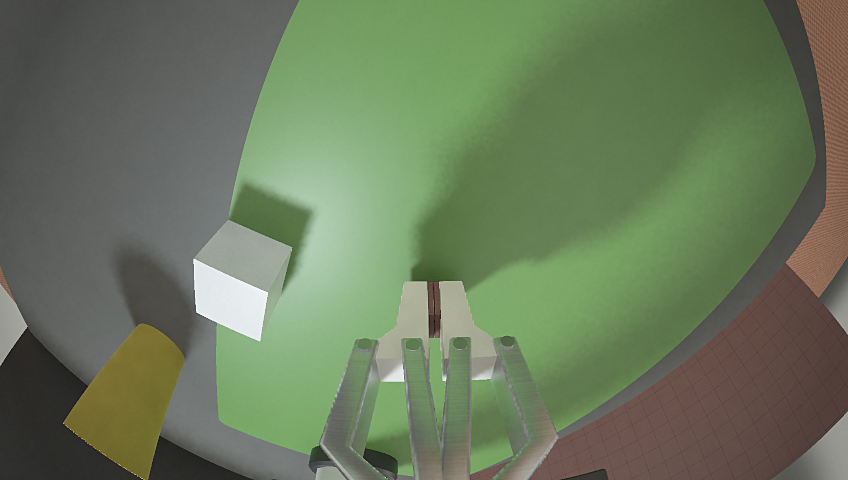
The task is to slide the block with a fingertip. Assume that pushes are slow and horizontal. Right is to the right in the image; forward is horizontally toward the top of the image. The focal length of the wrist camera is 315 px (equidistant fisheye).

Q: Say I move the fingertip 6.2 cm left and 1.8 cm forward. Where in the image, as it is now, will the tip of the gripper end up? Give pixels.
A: [277, 258]

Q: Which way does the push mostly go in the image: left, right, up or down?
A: left

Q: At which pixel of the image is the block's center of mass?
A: [241, 280]

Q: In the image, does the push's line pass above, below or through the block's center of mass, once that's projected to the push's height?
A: Above it

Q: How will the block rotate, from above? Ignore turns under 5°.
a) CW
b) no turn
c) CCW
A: c

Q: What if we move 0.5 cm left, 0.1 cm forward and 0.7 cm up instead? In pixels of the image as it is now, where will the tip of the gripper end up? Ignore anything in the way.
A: [420, 305]

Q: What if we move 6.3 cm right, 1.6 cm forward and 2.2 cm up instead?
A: [607, 295]

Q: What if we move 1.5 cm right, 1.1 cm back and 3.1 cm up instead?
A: [477, 371]
